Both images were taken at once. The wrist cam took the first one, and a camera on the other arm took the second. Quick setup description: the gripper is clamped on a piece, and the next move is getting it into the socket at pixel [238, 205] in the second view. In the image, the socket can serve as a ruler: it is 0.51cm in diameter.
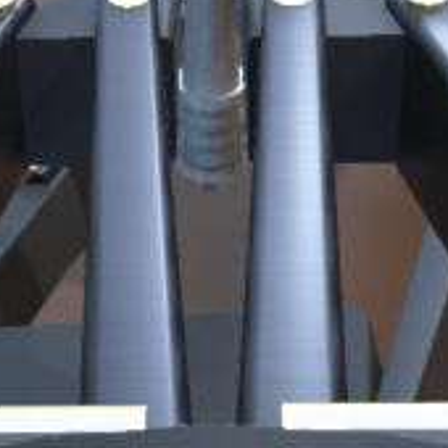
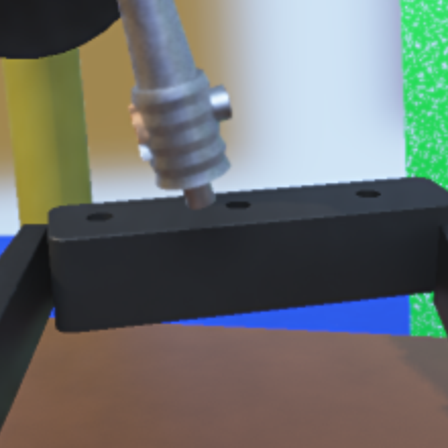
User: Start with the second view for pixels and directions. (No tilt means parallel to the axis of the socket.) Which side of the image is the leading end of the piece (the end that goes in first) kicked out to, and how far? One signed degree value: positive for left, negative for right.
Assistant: -13°

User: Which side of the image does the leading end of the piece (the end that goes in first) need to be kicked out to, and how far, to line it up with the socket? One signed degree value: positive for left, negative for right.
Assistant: 13°

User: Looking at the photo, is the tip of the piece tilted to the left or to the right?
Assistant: To the right.

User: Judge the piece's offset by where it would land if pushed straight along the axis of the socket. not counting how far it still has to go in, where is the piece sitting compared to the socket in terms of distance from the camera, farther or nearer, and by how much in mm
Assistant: nearer, 30 mm

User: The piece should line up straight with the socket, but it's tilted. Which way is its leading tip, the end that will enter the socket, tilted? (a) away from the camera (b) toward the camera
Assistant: a

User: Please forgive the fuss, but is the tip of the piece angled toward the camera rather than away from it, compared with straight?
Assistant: No

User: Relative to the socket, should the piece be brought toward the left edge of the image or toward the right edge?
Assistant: It should be brought toward the right edge.
